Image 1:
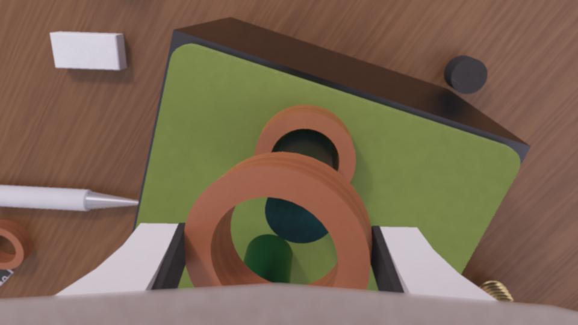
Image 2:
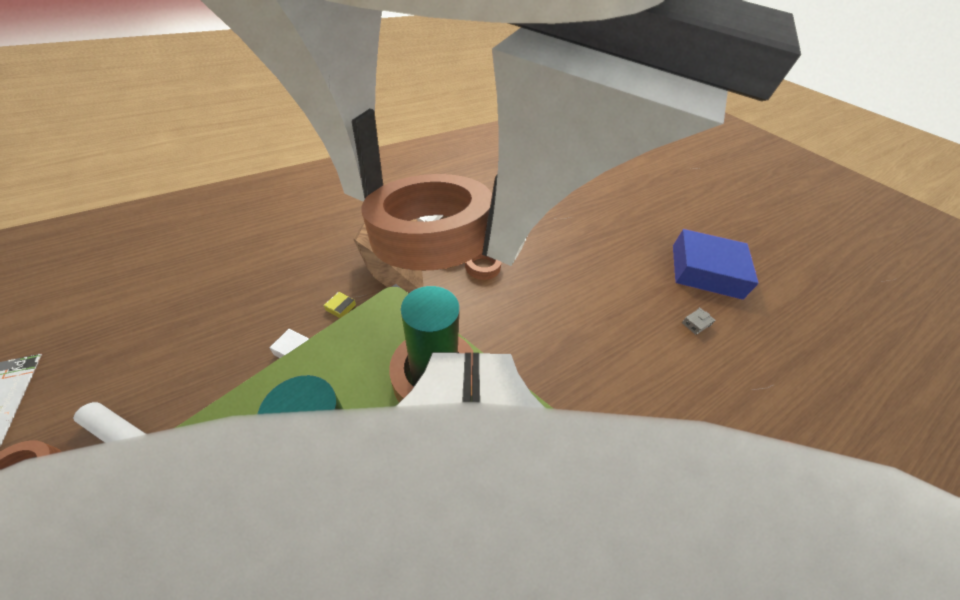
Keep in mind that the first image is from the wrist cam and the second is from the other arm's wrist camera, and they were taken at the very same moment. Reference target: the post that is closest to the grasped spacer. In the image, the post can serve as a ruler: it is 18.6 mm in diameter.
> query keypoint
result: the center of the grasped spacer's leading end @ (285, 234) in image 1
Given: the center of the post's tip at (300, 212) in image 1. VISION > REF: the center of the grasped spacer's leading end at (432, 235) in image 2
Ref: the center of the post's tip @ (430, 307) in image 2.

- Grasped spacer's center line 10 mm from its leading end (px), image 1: (273, 257)
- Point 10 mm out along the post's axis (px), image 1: (299, 232)
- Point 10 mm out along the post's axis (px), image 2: (429, 286)
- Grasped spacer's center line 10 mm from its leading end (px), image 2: (428, 202)
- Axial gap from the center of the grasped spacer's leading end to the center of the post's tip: 23.2 mm
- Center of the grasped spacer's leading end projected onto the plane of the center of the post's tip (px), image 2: (434, 290)
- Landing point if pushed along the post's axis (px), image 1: (291, 186)
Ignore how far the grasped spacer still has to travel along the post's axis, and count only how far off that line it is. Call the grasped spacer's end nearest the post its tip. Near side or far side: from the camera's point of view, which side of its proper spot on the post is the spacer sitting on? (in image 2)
Far side
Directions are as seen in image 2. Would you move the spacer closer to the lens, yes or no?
Yes
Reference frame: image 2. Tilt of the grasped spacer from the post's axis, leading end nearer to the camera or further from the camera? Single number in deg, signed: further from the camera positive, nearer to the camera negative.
-9
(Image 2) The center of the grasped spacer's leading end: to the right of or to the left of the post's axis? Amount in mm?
1.7 mm right
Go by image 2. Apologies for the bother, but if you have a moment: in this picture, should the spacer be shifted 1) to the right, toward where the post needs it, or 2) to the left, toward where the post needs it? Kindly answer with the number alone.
2
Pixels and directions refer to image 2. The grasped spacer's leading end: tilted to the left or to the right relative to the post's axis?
Right
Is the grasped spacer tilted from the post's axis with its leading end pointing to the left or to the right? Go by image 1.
Right
